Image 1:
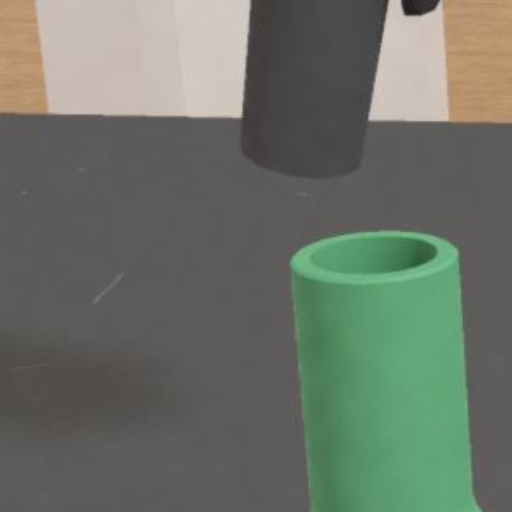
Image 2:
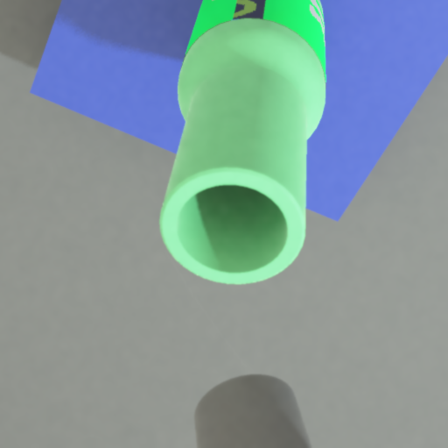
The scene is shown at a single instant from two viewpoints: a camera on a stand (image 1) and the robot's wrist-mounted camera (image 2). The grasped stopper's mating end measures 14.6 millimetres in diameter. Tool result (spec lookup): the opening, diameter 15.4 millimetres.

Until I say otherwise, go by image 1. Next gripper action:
Swing the grasped stopper's back end 11 degrees left and 8 degrees away from the camera, pivoting on its tip. Move the grasped stopper 7.5 mm right and 15.3 mm away from the camera. Then push it straight in.
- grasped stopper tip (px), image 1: x=300, y=153
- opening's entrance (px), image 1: x=374, y=254
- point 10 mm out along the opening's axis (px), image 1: x=368, y=174
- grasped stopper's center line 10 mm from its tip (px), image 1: x=311, y=69
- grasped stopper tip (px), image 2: x=245, y=410
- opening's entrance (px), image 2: x=232, y=230
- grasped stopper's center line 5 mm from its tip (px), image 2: x=252, y=441
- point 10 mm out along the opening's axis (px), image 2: x=225, y=278
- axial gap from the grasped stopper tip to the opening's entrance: 17.0 mm
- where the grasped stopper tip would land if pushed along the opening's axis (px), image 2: x=253, y=320
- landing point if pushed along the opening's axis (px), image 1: x=312, y=298
